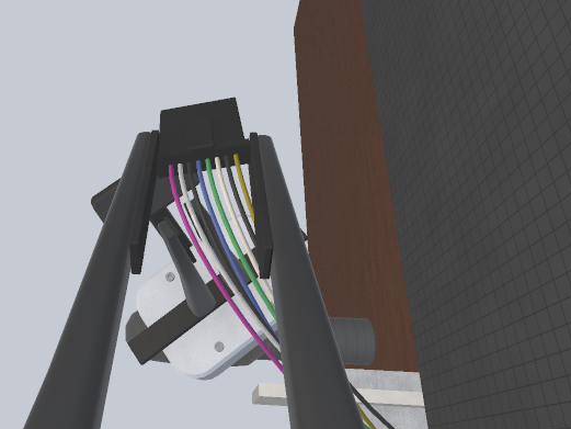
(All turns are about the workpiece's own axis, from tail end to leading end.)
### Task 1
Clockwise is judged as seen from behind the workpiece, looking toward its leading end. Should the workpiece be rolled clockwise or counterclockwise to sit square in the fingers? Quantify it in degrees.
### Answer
Clockwise, 11.1°
